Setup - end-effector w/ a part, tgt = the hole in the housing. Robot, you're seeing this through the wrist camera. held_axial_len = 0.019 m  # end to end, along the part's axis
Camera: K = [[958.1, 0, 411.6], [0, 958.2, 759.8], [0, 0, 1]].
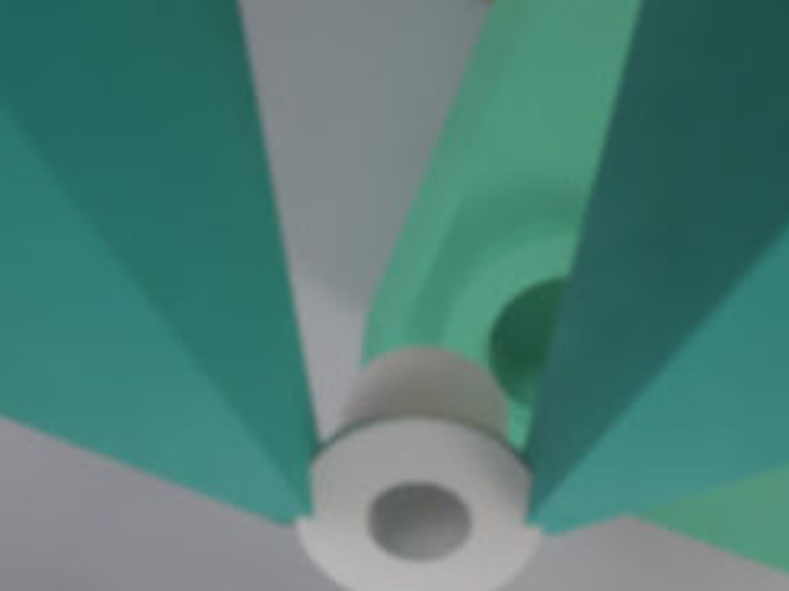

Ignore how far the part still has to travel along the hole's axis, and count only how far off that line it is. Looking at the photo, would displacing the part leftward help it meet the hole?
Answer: No
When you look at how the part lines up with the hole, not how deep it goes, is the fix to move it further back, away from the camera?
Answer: Yes
